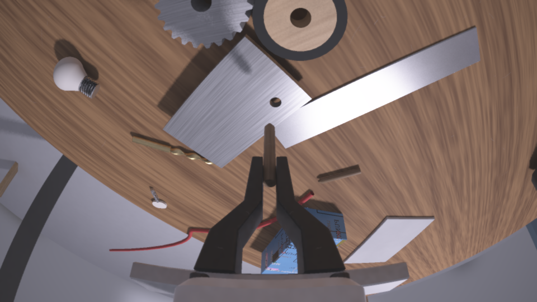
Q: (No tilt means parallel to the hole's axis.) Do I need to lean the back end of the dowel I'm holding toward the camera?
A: Yes.
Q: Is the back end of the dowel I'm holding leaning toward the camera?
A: No.
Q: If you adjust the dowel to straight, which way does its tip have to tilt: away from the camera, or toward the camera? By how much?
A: Away from the camera, 2 degrees
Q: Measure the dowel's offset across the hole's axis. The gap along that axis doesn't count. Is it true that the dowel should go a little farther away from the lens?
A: Yes
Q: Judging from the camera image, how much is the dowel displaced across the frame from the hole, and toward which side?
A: 2.9 mm toward the left
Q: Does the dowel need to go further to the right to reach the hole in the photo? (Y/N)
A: Y
